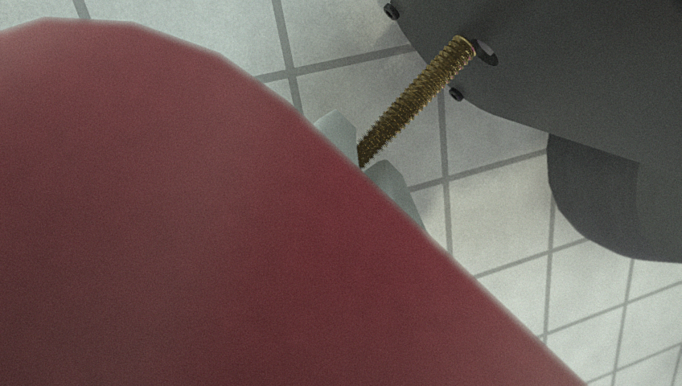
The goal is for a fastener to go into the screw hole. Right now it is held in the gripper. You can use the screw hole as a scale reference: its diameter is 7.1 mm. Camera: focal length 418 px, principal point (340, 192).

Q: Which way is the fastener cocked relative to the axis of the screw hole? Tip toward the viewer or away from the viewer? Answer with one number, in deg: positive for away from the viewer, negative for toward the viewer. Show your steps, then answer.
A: If it were straight, the fastener would be seen about 69° from end-on
It's seen about 70° from end-on
Its back end leans 70 - 69 = 1° away from the viewer, so its tip points toward the viewer
Answer: -1
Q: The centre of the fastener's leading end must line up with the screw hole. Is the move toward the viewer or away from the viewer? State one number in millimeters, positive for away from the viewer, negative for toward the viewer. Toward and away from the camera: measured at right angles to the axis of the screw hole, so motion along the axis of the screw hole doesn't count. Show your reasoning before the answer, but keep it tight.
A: Tip at (466, 44), screw hole at (484, 52)
Gap along the axis ≈ 0.2 mm
Pushed straight in, it lands at (466, 43)
Its miss has a component of 5.3 px away from the viewer
Scale that way ≈ 1.99 px/mm
Offset = 5.3 / 1.99 = 2.7 mm
Answer: -2.7
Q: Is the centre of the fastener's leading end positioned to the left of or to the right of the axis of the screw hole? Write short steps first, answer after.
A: Tip at (466, 44), screw hole at (484, 52)
Gap along the axis ≈ 0.2 mm
Pushed straight in, it lands at (466, 43)
Its miss has a component of 18.5 px to the left
Scale that way ≈ 5.04 px/mm
Offset = 18.5 / 5.04 = 3.7 mm
Answer: left
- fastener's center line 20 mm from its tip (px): (396, 117)
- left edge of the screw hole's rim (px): (470, 40)
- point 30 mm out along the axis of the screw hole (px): (377, 164)
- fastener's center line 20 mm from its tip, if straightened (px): (397, 117)
